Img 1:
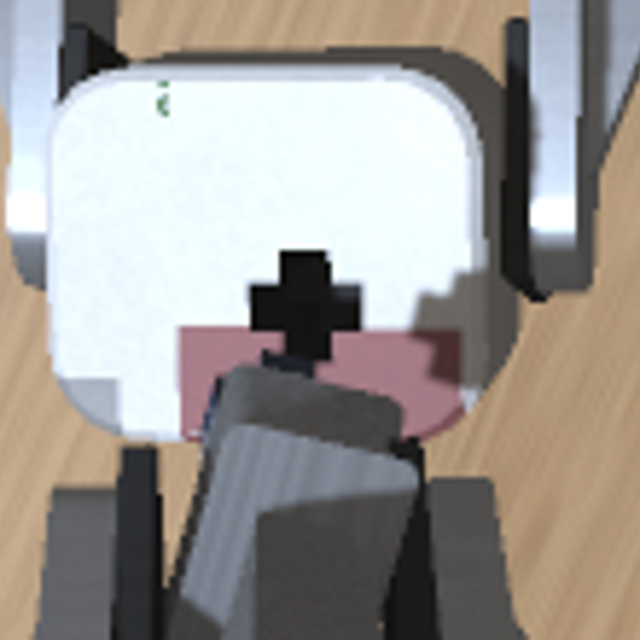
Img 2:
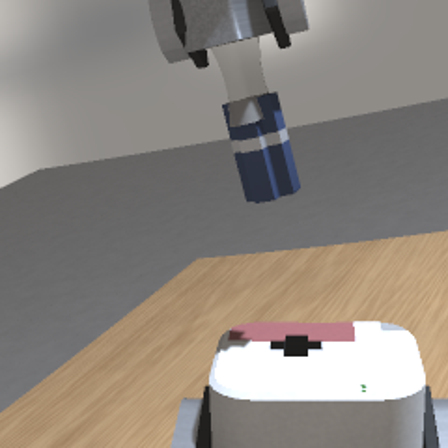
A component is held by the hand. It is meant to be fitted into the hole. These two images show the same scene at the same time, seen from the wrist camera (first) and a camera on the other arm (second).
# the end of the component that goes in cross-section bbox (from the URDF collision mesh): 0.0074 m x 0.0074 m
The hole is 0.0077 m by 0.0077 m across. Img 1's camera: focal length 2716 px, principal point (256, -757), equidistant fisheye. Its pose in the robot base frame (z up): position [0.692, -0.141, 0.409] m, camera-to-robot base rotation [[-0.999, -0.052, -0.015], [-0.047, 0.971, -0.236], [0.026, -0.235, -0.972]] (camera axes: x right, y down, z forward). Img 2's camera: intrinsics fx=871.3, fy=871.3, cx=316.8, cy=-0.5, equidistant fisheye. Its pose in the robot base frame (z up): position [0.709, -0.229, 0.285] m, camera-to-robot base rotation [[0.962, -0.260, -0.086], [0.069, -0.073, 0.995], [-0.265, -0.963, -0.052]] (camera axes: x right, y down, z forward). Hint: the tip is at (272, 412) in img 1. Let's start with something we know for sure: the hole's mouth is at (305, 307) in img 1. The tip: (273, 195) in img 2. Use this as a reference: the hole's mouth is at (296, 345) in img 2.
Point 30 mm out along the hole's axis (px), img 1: (184, 401)
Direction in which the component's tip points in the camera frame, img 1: [0.00, 0.15, 0.99]
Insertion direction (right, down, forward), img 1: [0.24, 0.20, 0.95]
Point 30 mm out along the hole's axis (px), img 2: (295, 148)
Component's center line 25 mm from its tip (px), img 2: (231, 25)
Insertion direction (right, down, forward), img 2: [0.00, 1.00, 0.03]
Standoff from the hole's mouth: 23 mm
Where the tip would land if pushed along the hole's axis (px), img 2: (275, 339)
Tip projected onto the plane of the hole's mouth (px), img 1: (353, 339)
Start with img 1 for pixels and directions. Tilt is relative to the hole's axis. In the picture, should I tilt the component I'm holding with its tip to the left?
No
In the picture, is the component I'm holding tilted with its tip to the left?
Yes
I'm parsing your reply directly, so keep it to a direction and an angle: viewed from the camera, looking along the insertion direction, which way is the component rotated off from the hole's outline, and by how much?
clockwise 16.8°
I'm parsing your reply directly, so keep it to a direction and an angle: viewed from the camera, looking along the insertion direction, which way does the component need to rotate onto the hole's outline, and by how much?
counterclockwise 16.8°
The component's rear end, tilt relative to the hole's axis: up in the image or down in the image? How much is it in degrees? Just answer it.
Down, 3.4°
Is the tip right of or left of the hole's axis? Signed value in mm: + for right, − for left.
3
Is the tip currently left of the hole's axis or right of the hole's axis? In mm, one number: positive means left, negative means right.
-3
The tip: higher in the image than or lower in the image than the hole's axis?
Lower
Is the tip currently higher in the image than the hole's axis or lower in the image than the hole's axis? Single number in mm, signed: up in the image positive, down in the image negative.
-2
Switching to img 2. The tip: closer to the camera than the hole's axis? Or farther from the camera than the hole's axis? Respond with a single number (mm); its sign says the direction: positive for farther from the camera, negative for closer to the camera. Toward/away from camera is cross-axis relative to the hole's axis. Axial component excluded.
2
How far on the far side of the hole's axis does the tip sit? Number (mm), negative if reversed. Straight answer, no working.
2
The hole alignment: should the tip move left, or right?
Right
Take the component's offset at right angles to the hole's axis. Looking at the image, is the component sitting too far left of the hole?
Yes
